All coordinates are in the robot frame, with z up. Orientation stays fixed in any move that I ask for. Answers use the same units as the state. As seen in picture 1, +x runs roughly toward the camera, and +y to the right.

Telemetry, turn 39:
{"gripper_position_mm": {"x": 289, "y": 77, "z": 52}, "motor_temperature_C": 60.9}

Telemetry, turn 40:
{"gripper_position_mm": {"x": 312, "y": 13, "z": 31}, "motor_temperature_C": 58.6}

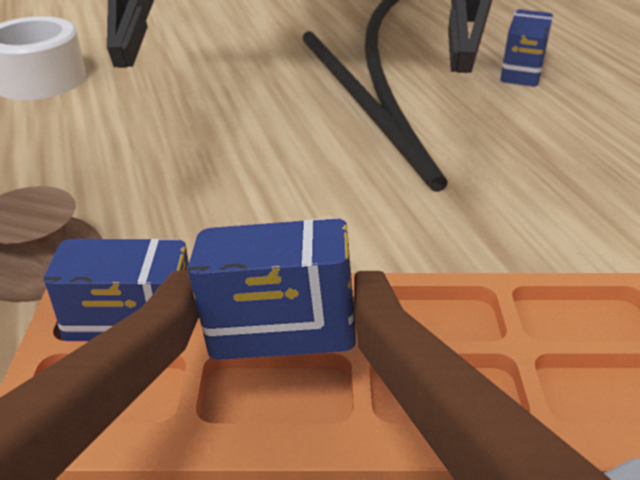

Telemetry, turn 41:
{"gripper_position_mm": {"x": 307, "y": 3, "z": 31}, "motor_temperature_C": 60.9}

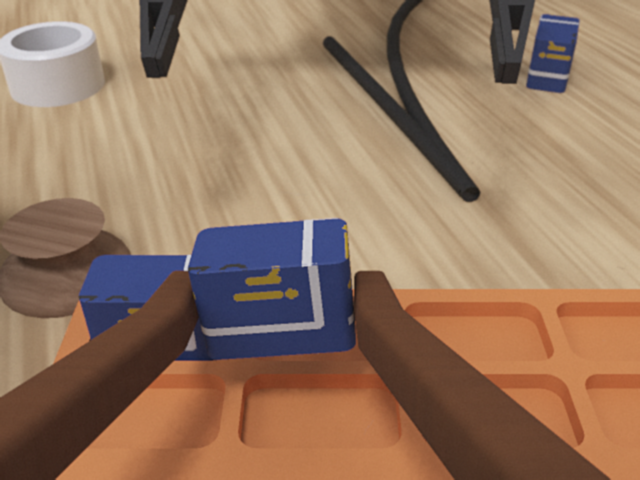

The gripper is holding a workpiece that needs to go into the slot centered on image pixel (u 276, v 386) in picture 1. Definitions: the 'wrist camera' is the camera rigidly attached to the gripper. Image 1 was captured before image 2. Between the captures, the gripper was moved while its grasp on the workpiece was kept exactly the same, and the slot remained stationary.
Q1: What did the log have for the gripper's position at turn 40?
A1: {"x": 312, "y": 13, "z": 31}
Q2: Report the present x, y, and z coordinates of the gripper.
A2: {"x": 307, "y": 3, "z": 31}
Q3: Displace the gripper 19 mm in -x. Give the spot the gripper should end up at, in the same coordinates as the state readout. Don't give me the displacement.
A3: {"x": 288, "y": 3, "z": 31}
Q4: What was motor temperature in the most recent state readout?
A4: 60.9 C
